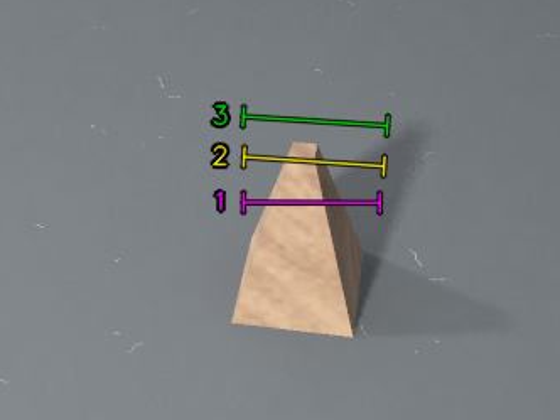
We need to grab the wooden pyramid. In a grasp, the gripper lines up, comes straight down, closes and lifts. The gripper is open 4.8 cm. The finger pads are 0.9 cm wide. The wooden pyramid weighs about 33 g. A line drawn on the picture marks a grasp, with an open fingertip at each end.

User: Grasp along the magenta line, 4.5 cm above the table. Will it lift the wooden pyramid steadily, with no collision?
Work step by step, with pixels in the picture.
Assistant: Open fingertips: (243, 202) and (379, 202)
Way in: clear.
The fingers overlap it by 2.2 cm from their tips.
Width at the pads: 2.0 cm
Once gripped, the pads press on it about 15° from head-on.
Weight: about 33 g
Center of mass: (300, 248), 0.3 cm horizontally from the middle of where it's gripped
The pads can hold that.
Answer: Yes.
